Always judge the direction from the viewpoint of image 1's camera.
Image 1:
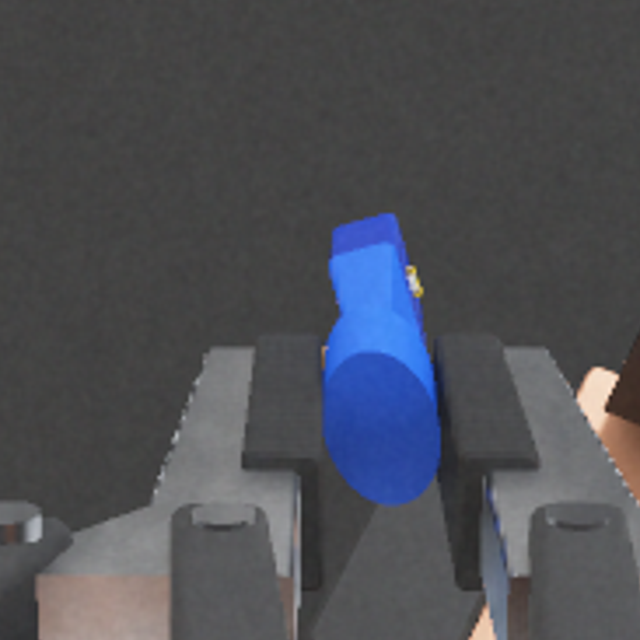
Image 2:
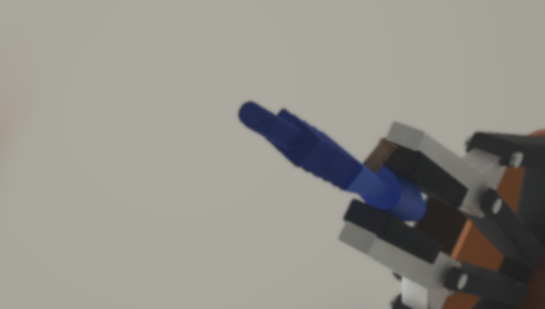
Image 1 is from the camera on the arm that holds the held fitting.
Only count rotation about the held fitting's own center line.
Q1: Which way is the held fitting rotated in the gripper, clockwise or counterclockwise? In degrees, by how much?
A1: Counterclockwise, 16.1 degrees
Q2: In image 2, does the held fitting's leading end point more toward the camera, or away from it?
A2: Toward
